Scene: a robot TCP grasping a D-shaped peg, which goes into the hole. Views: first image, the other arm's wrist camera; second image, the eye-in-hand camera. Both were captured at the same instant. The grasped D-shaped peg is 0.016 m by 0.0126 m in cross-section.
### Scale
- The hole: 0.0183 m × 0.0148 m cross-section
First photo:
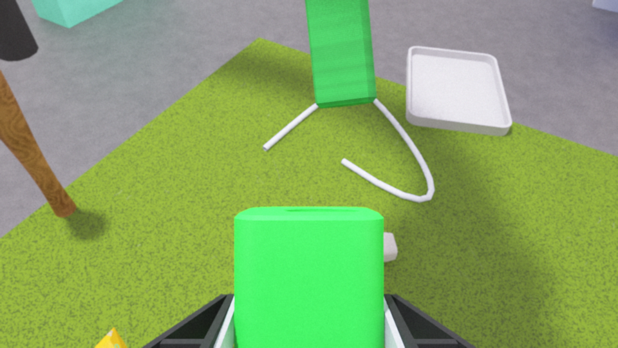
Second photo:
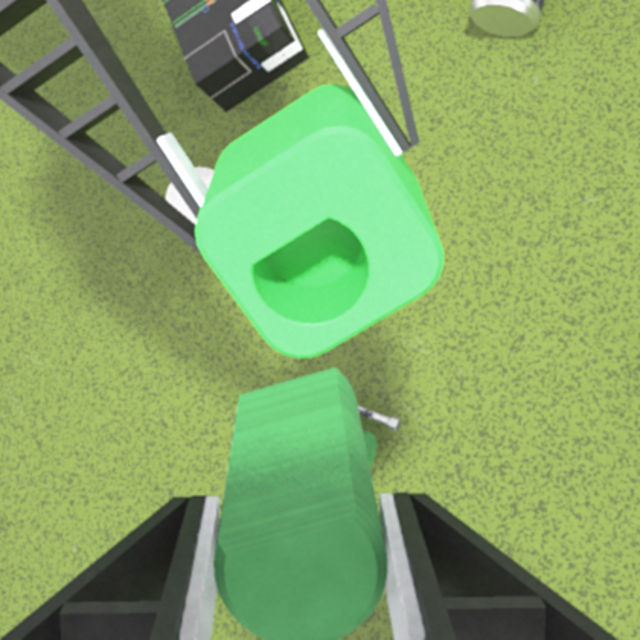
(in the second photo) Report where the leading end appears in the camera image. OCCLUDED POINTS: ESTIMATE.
[297, 410]
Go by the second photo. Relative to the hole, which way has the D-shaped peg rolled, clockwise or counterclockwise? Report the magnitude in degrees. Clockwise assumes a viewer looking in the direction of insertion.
16.8 deg clockwise
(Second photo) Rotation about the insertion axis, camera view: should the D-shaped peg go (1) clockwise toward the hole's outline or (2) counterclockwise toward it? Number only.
2
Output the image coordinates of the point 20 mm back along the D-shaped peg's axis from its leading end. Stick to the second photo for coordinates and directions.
[298, 471]
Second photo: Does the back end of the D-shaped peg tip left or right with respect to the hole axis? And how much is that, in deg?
1.1 deg right
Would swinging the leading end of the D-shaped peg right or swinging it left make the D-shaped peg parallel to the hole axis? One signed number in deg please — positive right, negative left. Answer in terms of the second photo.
1.1
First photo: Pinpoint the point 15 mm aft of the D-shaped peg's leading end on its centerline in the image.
[340, 46]
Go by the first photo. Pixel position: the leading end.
[346, 105]
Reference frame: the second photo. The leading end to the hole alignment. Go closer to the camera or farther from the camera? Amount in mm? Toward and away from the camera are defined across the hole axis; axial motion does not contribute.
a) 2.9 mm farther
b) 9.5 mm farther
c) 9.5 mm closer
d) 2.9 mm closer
c
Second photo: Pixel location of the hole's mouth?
[310, 270]
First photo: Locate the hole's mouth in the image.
[322, 209]
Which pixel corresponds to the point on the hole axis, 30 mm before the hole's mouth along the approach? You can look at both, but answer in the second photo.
[310, 356]
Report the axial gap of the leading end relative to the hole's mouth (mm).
26.9
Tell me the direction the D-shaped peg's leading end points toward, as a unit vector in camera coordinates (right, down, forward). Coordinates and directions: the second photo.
[0.02, -0.17, 0.99]
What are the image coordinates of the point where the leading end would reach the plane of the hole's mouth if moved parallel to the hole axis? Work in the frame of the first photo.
[346, 208]
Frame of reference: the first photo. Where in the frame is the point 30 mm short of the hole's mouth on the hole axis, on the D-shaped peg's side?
[322, 87]
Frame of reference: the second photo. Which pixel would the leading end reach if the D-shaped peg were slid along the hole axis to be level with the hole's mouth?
[299, 326]
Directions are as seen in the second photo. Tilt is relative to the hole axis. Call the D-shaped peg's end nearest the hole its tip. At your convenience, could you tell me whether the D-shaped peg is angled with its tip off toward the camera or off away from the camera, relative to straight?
Away
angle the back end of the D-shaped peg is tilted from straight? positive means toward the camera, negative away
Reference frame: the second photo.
+9.3°
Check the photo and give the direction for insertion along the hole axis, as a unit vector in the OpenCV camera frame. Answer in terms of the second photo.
[0.04, -0.32, 0.95]
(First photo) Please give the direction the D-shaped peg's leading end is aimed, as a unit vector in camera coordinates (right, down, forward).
[0.11, 0.99, 0.10]
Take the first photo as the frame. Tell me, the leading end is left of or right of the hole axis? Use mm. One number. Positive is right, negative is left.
6.2
